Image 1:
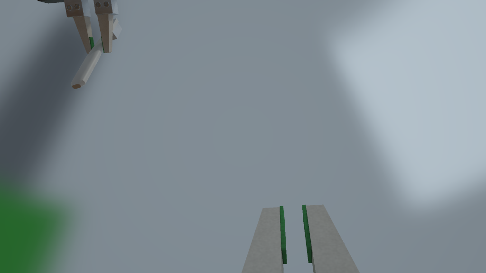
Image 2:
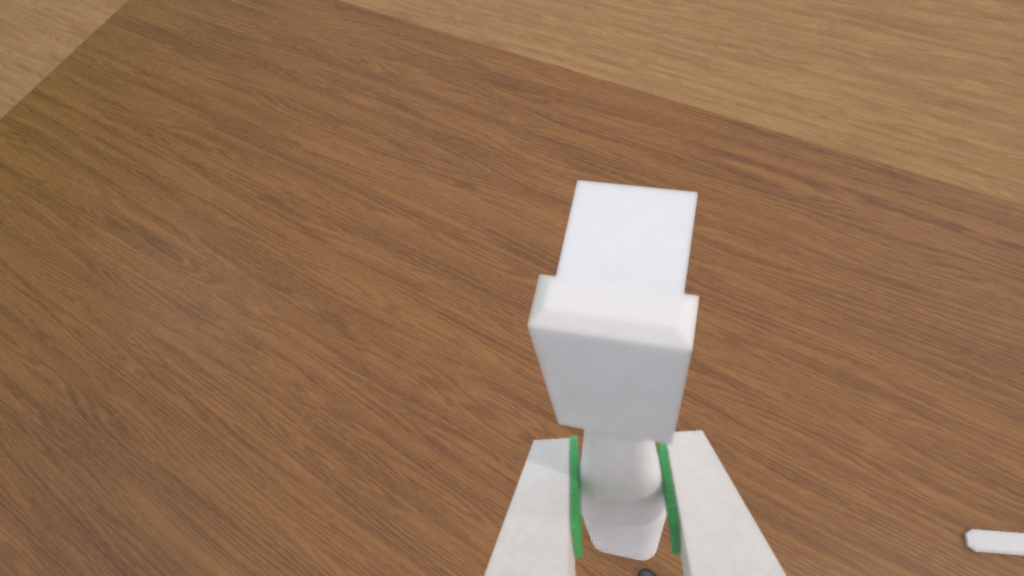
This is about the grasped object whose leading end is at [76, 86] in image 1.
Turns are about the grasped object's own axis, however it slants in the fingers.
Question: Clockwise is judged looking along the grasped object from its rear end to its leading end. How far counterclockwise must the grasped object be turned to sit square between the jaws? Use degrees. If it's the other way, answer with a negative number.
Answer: +14
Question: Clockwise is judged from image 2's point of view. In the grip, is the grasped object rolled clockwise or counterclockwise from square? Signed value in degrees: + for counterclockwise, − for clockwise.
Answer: -14
